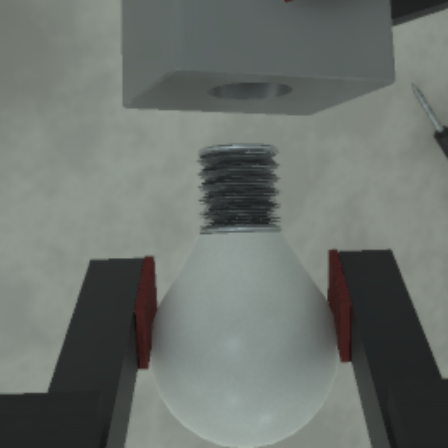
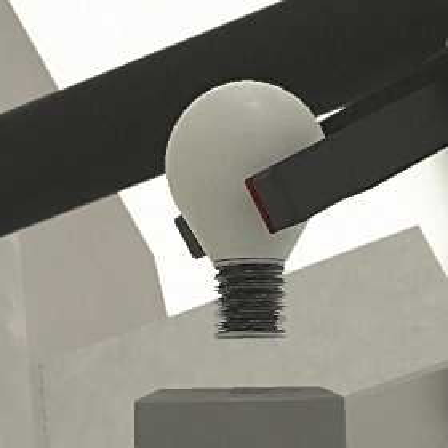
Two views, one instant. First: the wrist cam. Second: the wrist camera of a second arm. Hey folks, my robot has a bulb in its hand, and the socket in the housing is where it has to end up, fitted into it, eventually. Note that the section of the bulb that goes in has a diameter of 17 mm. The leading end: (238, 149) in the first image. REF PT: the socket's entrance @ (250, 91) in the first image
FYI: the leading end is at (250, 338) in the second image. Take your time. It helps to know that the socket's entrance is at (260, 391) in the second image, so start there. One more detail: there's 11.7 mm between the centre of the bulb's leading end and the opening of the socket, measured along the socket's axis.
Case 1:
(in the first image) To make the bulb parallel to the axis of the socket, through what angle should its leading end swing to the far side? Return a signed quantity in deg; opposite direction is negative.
0
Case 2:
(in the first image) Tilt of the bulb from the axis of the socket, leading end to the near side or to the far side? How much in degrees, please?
0°
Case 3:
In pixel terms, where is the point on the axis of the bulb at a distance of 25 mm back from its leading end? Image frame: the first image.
(242, 275)
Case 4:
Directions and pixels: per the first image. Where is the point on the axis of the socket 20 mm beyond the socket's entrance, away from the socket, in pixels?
(253, 189)
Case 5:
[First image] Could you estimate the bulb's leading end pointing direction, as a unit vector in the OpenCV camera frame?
[-0.03, -0.98, 0.19]
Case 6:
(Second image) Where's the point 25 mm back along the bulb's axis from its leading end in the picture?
(248, 226)
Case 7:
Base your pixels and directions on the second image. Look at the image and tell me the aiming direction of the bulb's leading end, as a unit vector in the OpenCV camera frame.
[0.02, 1.00, -0.04]
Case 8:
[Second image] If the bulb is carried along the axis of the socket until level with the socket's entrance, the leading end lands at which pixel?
(251, 390)
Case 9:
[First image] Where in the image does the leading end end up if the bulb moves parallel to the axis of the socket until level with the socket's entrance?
(236, 92)
